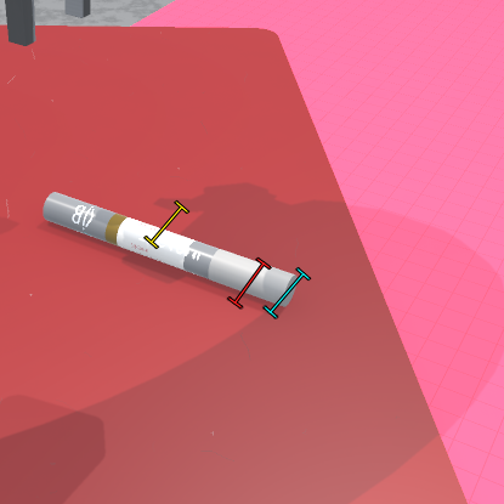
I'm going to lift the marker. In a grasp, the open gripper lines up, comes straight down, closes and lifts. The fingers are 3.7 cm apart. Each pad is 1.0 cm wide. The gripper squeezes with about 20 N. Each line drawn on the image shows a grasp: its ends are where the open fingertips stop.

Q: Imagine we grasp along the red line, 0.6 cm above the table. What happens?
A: It's held firmly, and lifts cleanly.
